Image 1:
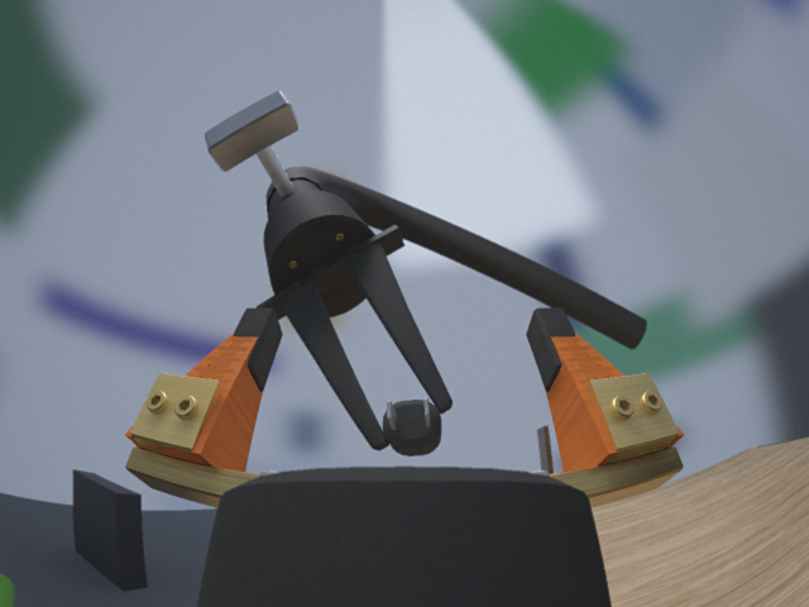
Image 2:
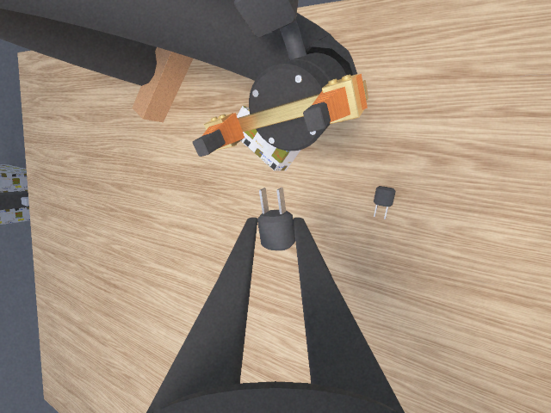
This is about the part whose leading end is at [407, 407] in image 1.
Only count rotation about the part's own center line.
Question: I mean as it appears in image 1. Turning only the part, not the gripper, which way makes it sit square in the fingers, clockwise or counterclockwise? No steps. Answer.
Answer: counterclockwise
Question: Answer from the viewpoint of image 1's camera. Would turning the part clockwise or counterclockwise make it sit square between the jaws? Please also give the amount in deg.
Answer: counterclockwise, 27 degrees
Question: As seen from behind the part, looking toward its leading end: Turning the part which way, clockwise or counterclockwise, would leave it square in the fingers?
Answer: clockwise
